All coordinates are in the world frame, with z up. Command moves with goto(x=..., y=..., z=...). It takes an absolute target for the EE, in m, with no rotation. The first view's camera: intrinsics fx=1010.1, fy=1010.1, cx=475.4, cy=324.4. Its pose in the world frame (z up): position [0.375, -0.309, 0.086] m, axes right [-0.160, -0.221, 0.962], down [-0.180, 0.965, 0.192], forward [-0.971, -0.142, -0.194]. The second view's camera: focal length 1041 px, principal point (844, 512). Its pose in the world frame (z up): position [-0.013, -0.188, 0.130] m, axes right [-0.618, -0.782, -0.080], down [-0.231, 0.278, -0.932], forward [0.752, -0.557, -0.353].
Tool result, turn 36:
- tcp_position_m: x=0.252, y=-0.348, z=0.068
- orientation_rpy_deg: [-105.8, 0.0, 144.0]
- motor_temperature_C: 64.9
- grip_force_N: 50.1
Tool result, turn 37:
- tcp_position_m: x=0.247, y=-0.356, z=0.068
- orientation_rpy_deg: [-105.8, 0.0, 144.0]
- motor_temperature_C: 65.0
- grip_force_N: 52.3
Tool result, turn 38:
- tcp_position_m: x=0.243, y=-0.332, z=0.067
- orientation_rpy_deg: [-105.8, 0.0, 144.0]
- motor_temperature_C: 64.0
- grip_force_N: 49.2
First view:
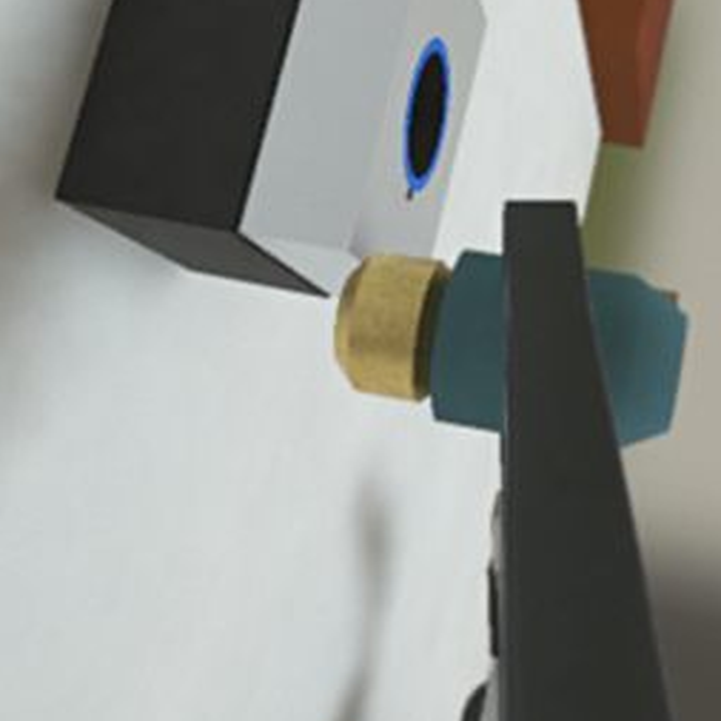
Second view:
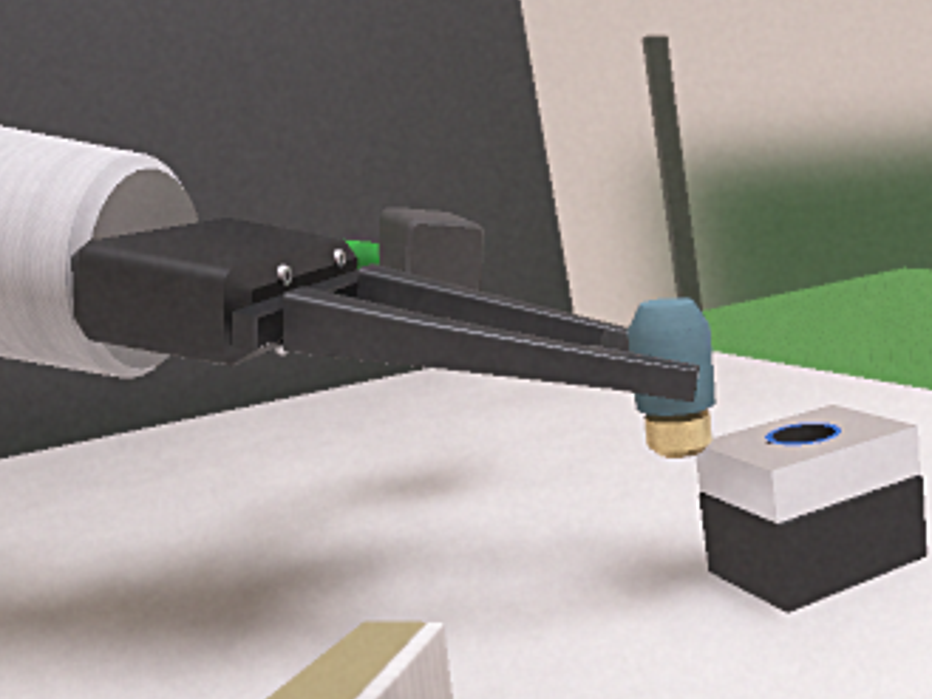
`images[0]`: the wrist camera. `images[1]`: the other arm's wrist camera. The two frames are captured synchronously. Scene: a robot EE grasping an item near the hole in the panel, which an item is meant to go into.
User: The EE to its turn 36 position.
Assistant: goto(x=0.252, y=-0.348, z=0.068)
